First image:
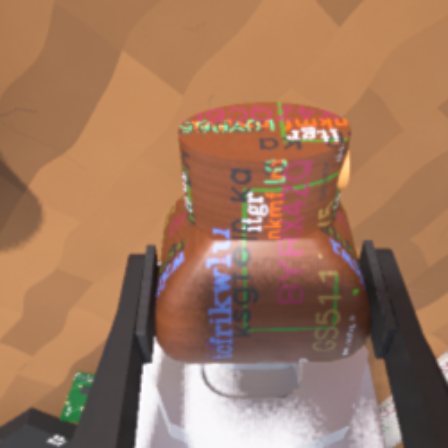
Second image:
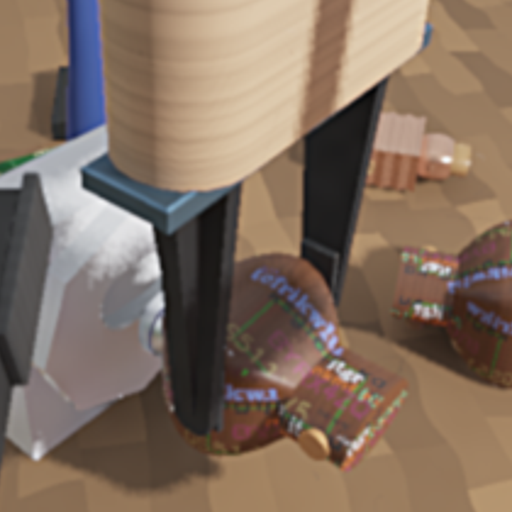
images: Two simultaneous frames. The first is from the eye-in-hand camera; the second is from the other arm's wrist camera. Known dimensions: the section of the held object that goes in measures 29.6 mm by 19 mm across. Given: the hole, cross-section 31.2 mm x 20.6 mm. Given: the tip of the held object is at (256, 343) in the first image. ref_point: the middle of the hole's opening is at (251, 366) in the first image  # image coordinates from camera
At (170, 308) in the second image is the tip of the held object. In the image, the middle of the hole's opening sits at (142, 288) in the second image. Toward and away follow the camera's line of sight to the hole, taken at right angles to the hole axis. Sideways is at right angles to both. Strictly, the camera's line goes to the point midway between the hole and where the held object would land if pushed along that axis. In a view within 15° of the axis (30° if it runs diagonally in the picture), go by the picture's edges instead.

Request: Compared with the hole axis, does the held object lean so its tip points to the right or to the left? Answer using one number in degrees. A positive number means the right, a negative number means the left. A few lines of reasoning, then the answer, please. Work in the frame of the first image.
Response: Tip at (256, 343)
50 mm back along its center line: (261, 213)
If it were straight, that would be at (278, 214)
The difference has a component of 17.5 px to the left
At about 4.5 px/mm, that's 17.5 / 4.5 = 3.9 mm
Its rear end leans asin(3.9 / 50) = 4° that way, so its tip points to the right
Final answer: 4
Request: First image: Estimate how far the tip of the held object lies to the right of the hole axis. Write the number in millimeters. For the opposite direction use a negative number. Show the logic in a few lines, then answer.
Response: Tip at (256, 343), hole at (251, 366)
Gap along the axis ≈ 12.2 mm
Pushed straight in, it lands at (252, 366)
Its miss has a component of 0.8 px to the right
Scale that way ≈ 3.21 px/mm
Offset = 0.8 / 3.21 = 0.2 mm
Final answer: 0.2
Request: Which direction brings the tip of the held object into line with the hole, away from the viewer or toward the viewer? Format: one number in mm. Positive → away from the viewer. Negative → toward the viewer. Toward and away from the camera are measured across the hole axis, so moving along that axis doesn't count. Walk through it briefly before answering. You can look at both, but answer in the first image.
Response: The first image: tip at (256, 343), hole at (251, 366)
The second image: tip at (170, 308), hole at (142, 288)
Let g be the gap along the axis, d the offset away from the first image's camera, and s the offset to the right in the first image
s ≈ 0.2 mm
In the first image it looks 6.8 mm out along the axis: 0.54 g + 0.84 d = 6.8
In the second image it looks 10.1 mm out along the axis: 0.83 g + 0.37 d - 0.42 s = 10.1
Solving: g = 12.1 mm, d = 0.3 mm
Final answer: -0.3
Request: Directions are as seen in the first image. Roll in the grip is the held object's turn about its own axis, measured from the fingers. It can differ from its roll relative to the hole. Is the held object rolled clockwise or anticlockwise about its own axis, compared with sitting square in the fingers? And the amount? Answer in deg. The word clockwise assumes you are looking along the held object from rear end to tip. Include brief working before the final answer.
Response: Across its tip, its midline runs from (208, 344) to (303, 342)
Square in the fingers, that would run from (208, 344) to (303, 342)
So it's rolled about 0°
Final answer: 0°
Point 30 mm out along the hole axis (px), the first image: (261, 306)
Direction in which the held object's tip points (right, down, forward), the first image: [0.02, 0.66, 0.75]
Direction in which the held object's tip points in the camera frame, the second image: [-0.80, -0.40, 0.45]
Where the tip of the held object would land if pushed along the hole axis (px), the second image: (141, 289)
